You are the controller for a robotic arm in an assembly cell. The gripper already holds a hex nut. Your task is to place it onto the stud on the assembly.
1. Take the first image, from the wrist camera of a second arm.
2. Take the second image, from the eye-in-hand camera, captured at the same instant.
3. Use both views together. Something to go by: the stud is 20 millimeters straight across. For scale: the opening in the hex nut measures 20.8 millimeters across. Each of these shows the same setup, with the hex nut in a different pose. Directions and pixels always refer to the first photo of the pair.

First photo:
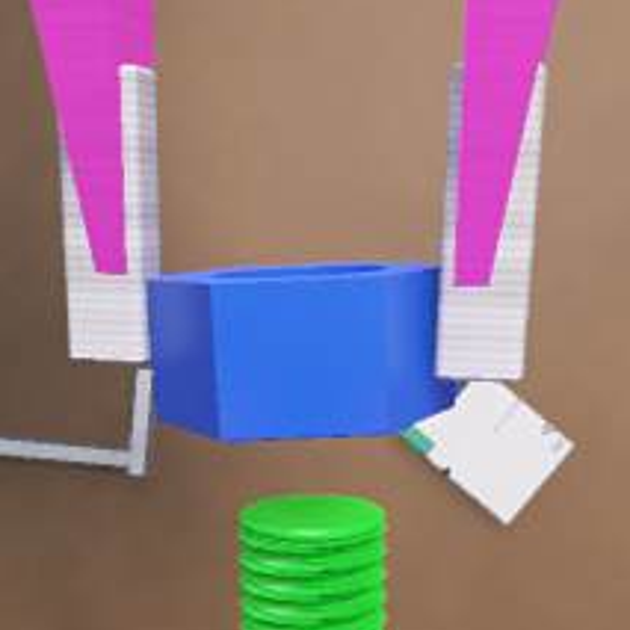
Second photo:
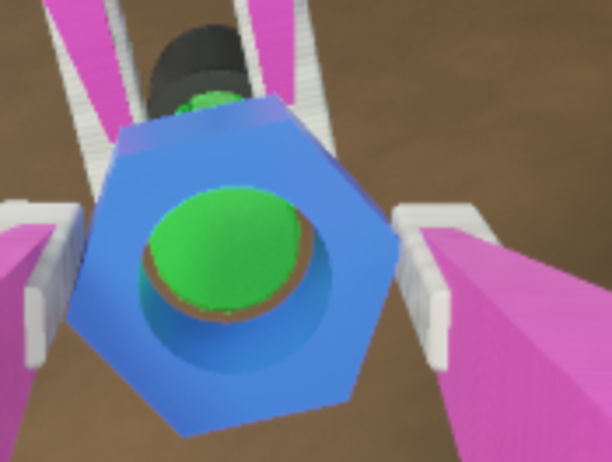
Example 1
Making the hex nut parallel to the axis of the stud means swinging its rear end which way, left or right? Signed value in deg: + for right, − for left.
+2

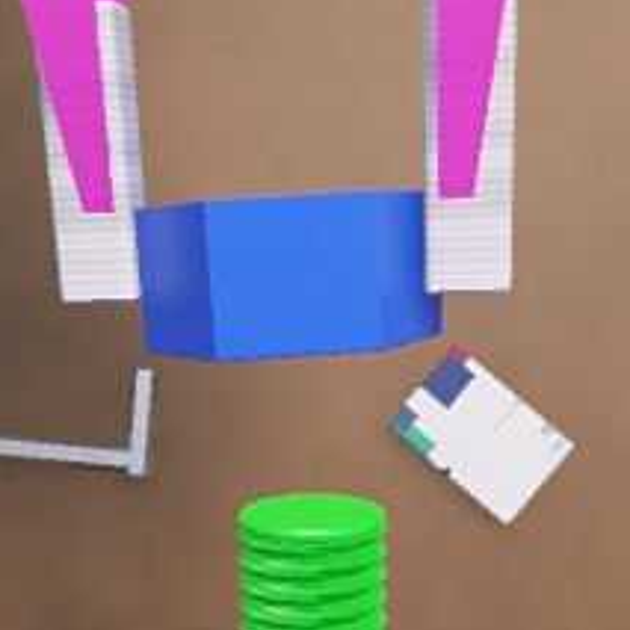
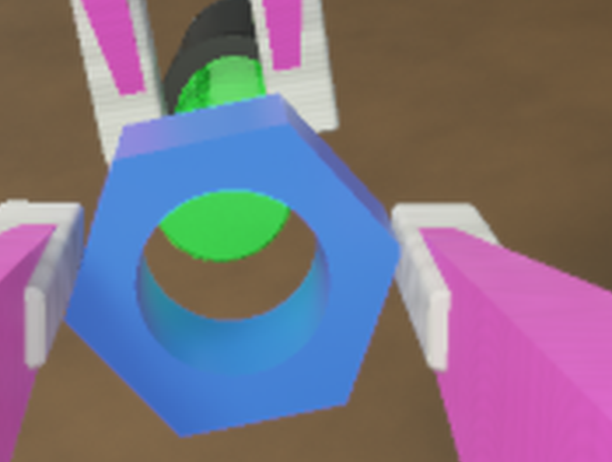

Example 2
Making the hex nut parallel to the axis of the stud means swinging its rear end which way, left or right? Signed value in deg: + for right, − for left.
+3

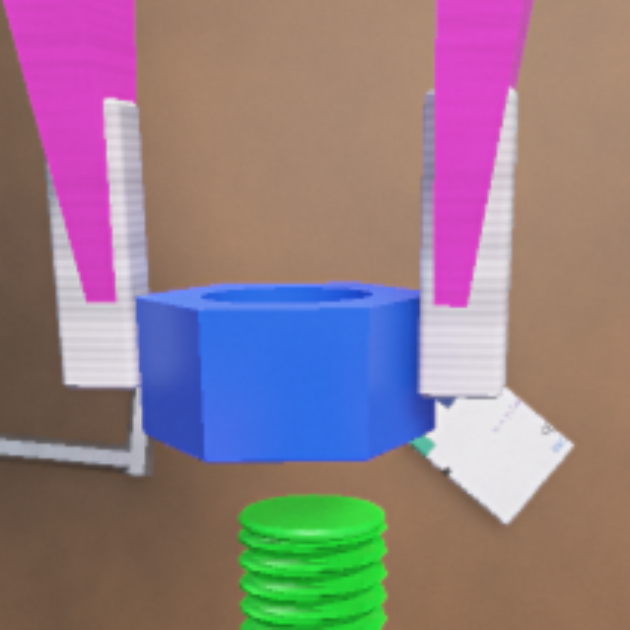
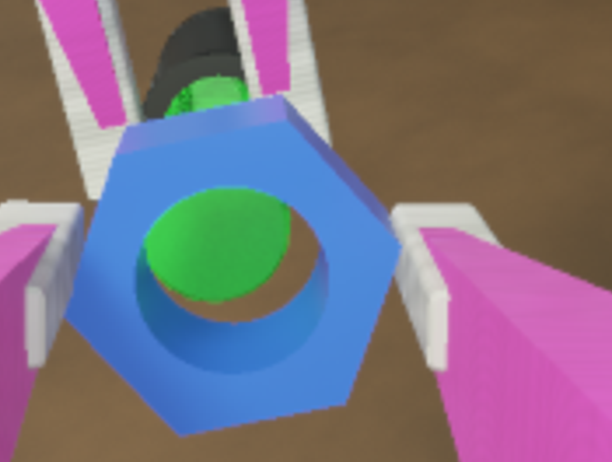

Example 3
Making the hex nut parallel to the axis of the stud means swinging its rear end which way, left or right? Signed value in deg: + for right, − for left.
0
